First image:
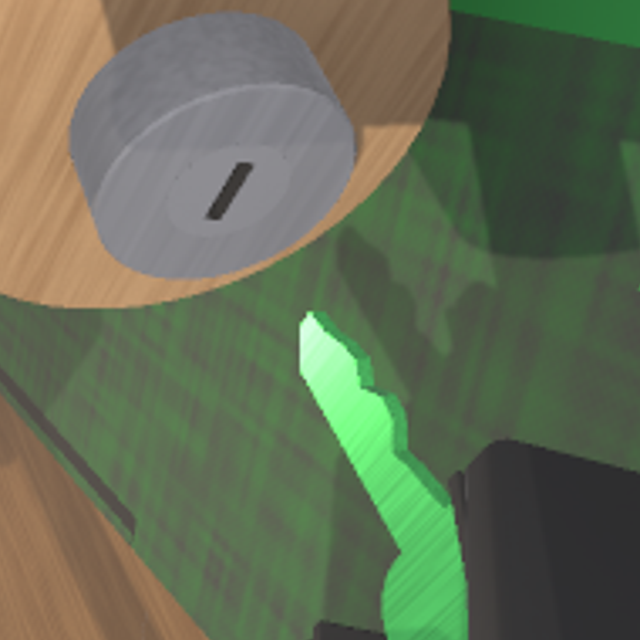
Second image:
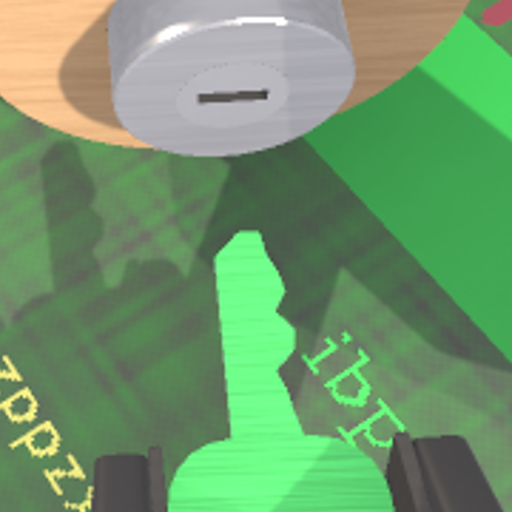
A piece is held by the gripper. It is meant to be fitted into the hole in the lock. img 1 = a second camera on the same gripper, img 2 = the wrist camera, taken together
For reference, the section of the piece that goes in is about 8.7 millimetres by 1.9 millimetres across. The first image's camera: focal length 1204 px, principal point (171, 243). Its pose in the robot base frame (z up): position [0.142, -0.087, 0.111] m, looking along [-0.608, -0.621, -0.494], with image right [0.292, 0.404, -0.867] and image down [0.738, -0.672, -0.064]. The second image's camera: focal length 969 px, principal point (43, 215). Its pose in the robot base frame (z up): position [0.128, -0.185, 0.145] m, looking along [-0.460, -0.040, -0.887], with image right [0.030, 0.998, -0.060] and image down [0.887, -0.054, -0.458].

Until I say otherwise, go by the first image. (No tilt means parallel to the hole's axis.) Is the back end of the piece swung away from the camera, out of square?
Yes
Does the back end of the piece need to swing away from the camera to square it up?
No
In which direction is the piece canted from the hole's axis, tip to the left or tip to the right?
left
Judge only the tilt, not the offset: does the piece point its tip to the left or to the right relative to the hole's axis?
left
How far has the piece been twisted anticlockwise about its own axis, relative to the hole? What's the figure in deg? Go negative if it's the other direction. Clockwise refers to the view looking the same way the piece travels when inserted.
+4
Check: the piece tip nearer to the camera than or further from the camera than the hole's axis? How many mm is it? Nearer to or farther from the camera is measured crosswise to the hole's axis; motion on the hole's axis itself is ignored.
further, 2.2 mm
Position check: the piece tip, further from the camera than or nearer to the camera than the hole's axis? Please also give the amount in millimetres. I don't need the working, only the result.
further, 2.2 mm
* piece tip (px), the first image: (311, 319)
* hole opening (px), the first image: (229, 191)
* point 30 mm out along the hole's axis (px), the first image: (328, 412)
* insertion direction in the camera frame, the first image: [-0.29, -0.74, 0.61]
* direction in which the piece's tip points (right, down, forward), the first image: [-0.39, -0.75, 0.54]
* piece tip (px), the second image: (247, 234)
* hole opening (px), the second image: (232, 96)
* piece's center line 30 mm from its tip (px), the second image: (275, 484)
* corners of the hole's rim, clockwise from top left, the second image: (198, 93), (269, 89), (266, 99), (196, 103)
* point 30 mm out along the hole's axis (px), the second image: (263, 312)
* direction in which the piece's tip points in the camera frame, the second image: [-0.03, -0.94, 0.35]
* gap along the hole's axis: 18.4 mm
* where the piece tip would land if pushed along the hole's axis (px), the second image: (230, 110)
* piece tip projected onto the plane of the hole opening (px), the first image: (253, 193)
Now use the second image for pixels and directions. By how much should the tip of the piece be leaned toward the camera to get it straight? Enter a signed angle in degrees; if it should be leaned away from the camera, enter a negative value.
-7°
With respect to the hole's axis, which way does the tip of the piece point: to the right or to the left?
right
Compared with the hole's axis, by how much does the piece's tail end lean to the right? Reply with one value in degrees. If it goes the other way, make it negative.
-2
